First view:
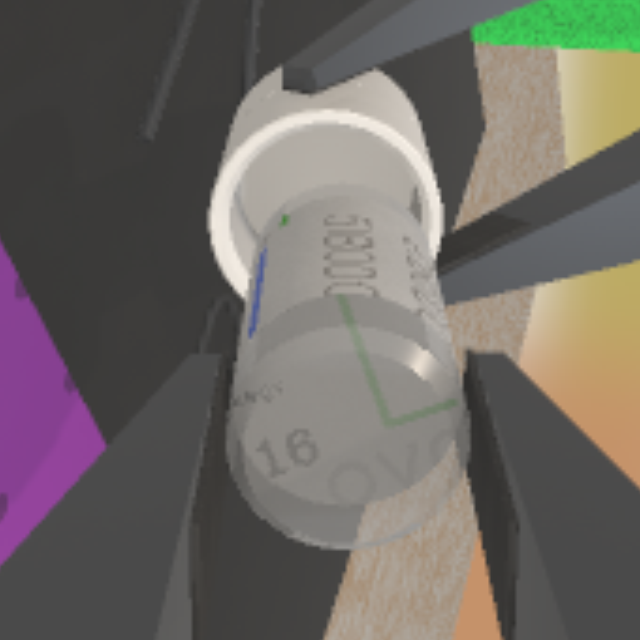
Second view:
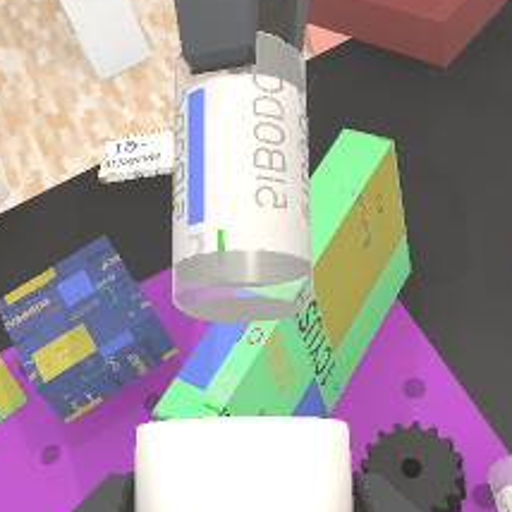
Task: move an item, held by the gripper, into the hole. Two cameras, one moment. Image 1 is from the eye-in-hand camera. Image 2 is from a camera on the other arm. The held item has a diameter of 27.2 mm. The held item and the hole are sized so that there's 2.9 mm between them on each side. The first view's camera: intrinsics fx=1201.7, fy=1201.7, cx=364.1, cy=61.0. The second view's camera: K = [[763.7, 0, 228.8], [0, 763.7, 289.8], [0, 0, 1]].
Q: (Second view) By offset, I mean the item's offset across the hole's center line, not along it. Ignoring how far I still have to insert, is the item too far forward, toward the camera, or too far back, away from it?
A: It's too far forward.
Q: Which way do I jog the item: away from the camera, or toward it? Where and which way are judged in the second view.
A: away
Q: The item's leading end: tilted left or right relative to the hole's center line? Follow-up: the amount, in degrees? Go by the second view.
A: 0°
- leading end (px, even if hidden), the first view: (342, 264)
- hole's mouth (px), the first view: (326, 223)
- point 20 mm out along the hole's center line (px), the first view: (326, 268)
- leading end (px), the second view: (242, 310)
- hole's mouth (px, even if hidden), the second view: (241, 425)
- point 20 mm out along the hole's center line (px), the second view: (239, 322)
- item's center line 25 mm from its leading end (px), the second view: (241, 188)
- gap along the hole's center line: 21.7 mm
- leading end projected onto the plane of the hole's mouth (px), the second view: (245, 424)
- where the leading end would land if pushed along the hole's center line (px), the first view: (340, 215)
